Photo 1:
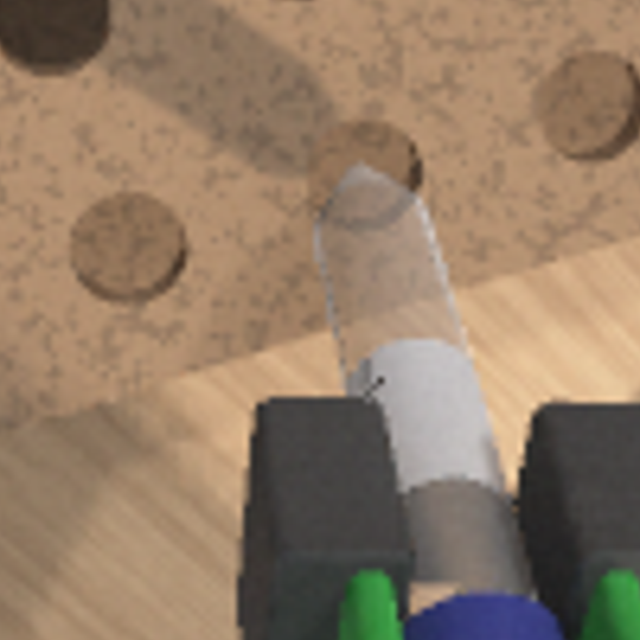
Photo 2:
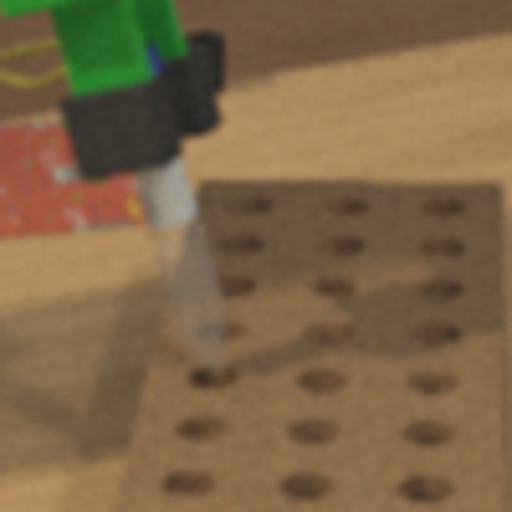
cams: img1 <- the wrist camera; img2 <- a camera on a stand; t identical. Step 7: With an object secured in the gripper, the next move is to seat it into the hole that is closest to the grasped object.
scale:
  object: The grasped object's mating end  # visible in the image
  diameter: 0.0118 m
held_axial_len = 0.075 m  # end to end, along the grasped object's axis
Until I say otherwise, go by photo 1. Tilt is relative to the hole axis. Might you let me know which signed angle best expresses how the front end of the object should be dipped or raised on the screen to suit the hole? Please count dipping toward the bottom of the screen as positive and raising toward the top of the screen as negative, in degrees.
+17°
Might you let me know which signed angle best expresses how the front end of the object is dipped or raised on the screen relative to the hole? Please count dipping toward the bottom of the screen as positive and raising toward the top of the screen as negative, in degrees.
-17°
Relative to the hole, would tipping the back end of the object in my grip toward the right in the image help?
Yes
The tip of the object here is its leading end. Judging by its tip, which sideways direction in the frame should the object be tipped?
Left
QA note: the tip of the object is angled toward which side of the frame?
Right
